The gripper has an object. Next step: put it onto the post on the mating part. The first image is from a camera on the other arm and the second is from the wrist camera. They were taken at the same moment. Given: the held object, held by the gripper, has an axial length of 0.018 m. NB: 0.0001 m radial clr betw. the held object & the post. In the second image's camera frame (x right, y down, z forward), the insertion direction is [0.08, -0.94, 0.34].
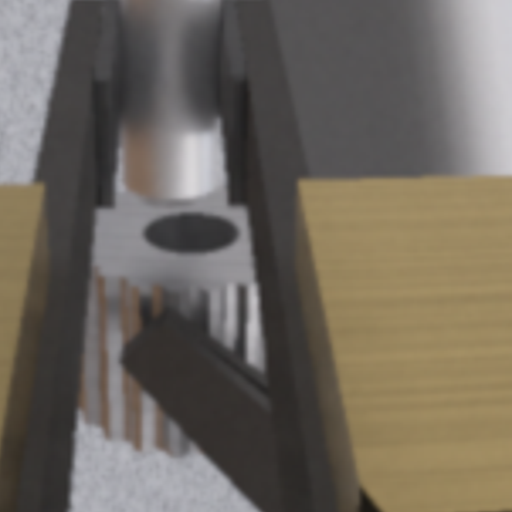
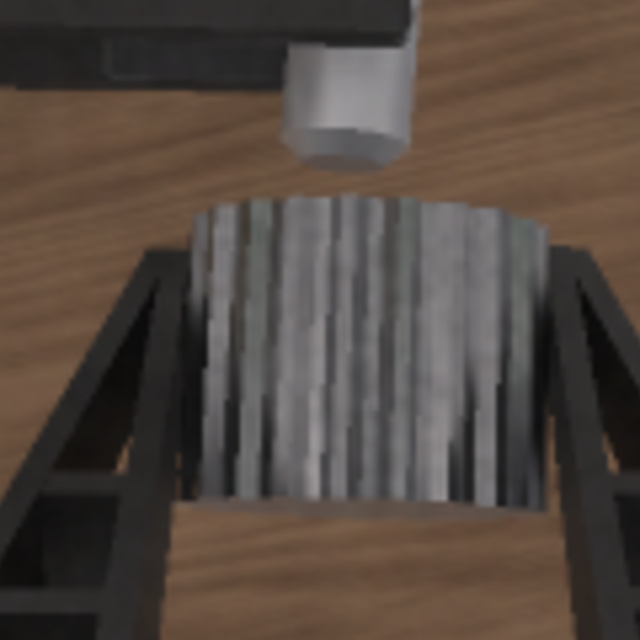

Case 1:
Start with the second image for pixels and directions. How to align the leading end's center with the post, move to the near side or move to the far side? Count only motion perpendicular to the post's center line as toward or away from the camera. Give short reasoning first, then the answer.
The second image: leading end at (370, 229), post at (342, 164)
The first image: leading end at (191, 232), post at (170, 196)
Let g be the gap along the axis, d the offset away from the second image's camera, and s the offset to the right in the second image
s ≈ 2.2 mm
In the second image it looks 4.1 mm out along the axis: 0.98 g + 0.2 d = 4.1
In the first image it looks 2.0 mm across the axis (right is positive): -1.0 d + 0.09 s = 2.0
Solving: g = 4.6 mm, d = -1.8 mm
Answer: Far side
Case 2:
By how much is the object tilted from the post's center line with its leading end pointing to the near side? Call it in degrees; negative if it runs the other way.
0
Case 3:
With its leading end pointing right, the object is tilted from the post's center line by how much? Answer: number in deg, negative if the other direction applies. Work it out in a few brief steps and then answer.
Leading end at (370, 229)
10 mm back along its center line: (365, 381)
If it were straight, that would be at (358, 381)
The difference has a component of 7.1 px right
At about 15.26 px/mm, that's 7.1 / 15.26 = 0.5 mm
Its rear end leans asin(0.5 / 10) = 3° that way, so its leading end points left
Answer: -3
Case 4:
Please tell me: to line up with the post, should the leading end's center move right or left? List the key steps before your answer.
Leading end at (370, 229), post at (342, 164)
Gap along the axis ≈ 4.6 mm
Pushed straight on, it lands at (375, 161)
Its miss has a component of 32.8 px right
Scale that way ≈ 14.67 px/mm
Offset = 32.8 / 14.67 = 2.2 mm
Answer: Left
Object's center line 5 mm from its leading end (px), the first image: (191, 278)
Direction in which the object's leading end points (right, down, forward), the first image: [0.01, -0.97, -0.24]
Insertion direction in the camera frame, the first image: [0.01, -0.98, -0.19]
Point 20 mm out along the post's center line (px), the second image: (317, 466)
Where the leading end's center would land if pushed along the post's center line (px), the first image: (191, 188)
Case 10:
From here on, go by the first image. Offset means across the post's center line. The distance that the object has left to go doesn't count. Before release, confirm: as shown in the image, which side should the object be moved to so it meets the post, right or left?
Left
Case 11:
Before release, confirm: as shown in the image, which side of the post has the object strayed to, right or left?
Right
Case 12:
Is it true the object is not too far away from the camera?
No
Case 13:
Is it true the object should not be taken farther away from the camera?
Yes
